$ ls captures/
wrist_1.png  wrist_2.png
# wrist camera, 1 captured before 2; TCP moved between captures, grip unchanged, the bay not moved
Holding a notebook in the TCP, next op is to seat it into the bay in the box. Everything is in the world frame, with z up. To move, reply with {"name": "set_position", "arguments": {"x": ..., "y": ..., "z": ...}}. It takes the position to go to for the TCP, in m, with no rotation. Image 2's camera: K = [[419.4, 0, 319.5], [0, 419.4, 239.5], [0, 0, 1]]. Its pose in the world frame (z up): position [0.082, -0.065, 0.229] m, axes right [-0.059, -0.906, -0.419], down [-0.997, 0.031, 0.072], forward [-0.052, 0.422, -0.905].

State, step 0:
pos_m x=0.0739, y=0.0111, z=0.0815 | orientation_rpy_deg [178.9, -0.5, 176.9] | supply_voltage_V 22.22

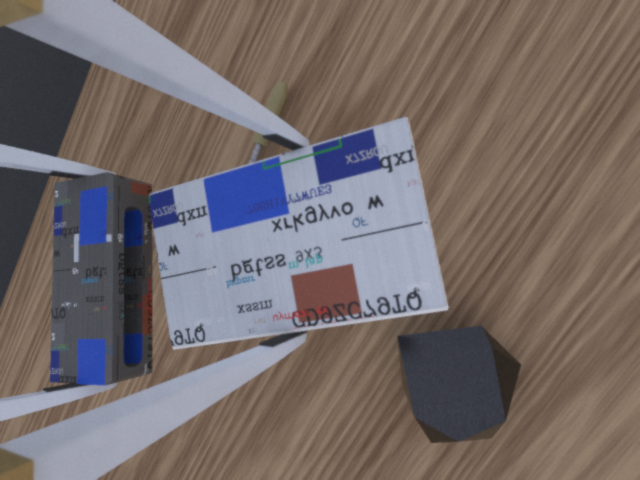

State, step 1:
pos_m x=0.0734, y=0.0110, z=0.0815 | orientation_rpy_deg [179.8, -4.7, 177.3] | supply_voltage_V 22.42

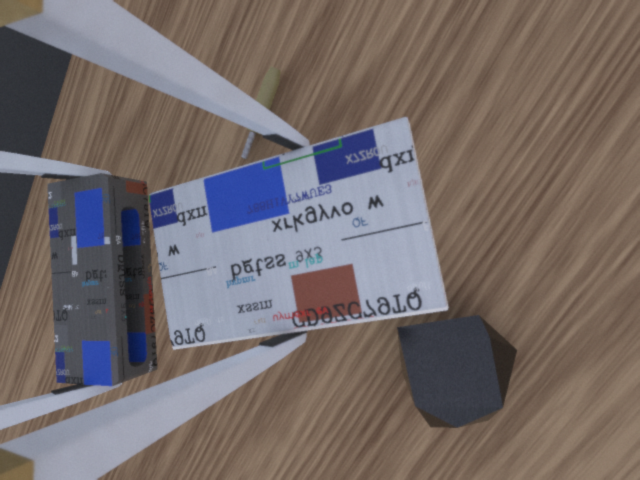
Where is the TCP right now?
x=0.0734, y=0.0110, z=0.0815
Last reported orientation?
[179.8, -4.7, 177.3]
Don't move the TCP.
{"name": "set_position", "arguments": {"x": 0.0734, "y": 0.0110, "z": 0.0815}}
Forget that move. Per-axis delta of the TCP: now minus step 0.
x=-0.0005, y=-0.0001, z=0.0000
